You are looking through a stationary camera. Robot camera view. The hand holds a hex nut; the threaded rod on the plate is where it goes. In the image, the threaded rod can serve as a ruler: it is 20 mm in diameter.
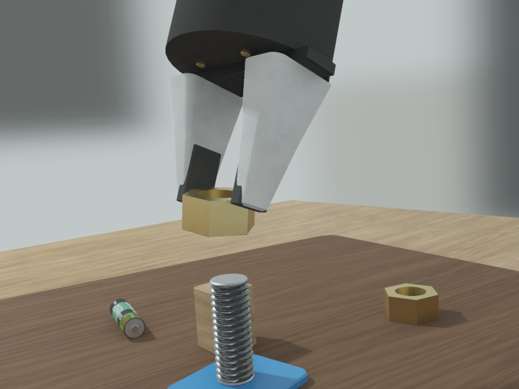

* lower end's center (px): [219, 227]
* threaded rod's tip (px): [228, 278]
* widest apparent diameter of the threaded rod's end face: 36 px
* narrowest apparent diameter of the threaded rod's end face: 10 px
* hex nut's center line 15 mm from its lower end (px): [219, 197]
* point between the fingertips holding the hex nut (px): [219, 206]
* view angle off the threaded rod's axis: 75°
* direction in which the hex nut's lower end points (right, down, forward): [-0.04, 0.98, 0.19]
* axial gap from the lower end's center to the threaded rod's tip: 26.8 mm
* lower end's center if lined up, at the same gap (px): [224, 226]
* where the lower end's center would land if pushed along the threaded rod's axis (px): [222, 280]

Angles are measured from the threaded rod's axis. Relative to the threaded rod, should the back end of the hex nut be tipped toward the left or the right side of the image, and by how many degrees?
Toward the left side, 6 degrees

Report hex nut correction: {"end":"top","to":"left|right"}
{"end":"top","to":"left"}

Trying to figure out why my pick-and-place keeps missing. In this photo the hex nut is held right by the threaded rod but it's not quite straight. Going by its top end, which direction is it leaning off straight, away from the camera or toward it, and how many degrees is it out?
Toward the camera, 5°

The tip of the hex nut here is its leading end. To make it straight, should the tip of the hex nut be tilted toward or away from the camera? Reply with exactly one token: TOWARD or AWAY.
TOWARD

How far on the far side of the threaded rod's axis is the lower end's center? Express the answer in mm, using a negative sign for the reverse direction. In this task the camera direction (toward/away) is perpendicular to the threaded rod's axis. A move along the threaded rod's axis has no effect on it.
-2.2

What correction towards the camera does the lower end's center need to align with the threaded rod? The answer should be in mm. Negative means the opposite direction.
-2.2
